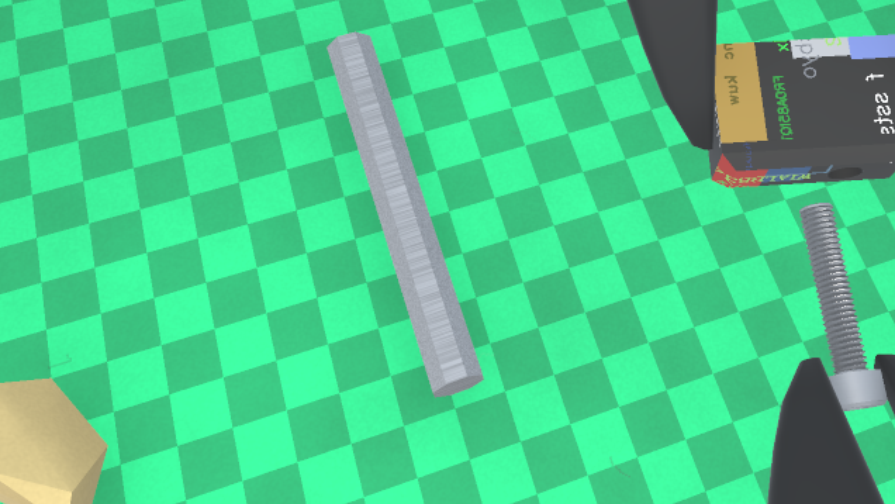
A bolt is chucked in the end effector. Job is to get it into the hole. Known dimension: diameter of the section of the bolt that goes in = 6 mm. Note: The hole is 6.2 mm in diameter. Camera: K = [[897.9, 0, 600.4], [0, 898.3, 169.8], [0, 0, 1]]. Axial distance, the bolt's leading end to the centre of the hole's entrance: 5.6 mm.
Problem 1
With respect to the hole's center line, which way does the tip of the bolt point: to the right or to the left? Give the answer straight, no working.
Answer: left

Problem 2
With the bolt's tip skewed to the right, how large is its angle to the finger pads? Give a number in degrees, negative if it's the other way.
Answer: -4.0
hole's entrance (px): (844,173)
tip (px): (815,207)
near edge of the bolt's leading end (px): (814,203)
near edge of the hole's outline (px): (844,168)
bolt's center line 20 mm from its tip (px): (840,320)
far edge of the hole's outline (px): (845,178)
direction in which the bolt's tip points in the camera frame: [-0.13, -0.93, 0.34]
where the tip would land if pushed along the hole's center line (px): (810,177)
